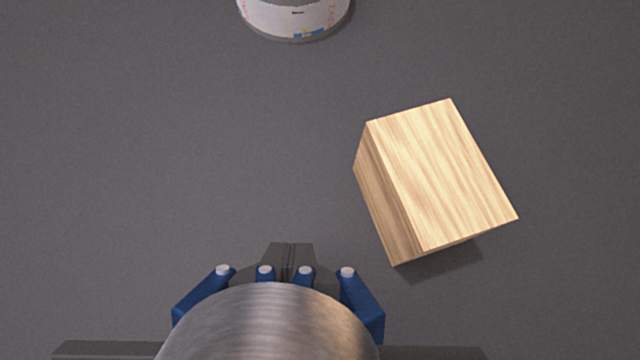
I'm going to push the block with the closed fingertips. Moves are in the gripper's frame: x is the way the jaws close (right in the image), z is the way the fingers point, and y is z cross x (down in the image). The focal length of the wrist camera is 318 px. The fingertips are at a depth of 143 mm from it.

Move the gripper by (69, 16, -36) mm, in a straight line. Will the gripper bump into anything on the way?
No

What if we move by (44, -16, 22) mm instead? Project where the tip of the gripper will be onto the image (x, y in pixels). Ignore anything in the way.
(382, 211)

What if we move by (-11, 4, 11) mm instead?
(271, 255)
